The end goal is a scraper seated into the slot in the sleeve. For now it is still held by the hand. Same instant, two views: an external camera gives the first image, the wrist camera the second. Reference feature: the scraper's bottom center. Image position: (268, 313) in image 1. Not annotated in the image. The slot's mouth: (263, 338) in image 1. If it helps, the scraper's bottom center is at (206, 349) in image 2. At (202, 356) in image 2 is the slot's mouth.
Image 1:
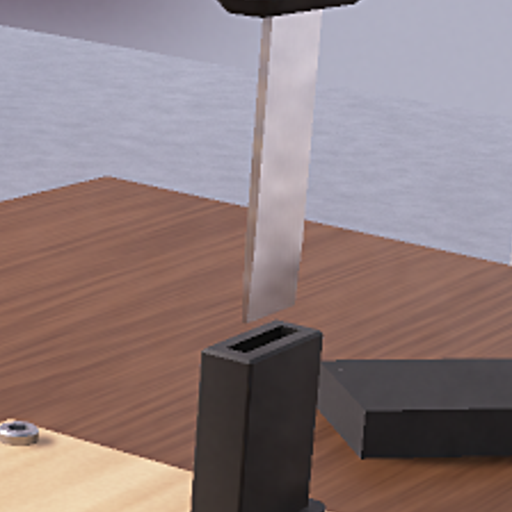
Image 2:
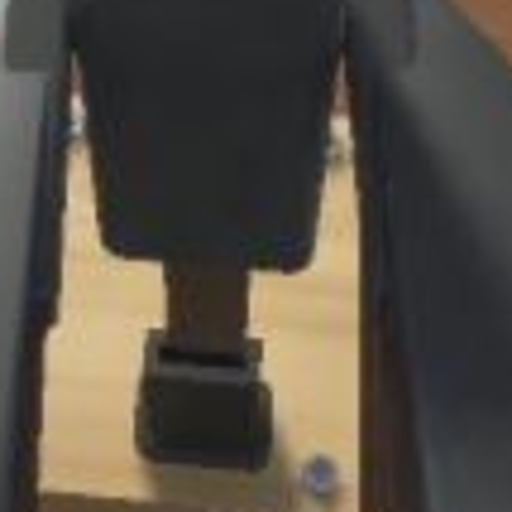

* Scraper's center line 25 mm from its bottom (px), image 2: (207, 267)
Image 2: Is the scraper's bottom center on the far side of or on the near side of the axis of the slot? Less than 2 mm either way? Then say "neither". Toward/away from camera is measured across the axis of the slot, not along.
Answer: neither
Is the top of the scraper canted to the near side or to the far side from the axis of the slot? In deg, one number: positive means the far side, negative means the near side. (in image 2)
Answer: 0
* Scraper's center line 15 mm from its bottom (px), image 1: (279, 178)
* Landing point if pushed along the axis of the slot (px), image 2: (207, 357)
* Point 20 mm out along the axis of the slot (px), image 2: (201, 294)
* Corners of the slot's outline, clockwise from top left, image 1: (225, 348), (281, 325), (300, 330), (245, 353)
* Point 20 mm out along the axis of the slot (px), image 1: (278, 158)
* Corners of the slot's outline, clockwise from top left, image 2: (159, 342), (247, 350), (246, 371), (157, 362)
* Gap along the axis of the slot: 2.7 mm
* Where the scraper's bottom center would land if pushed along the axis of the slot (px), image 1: (266, 337)
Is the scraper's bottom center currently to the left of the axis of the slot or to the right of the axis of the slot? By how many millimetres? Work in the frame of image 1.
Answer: 0.3 mm right
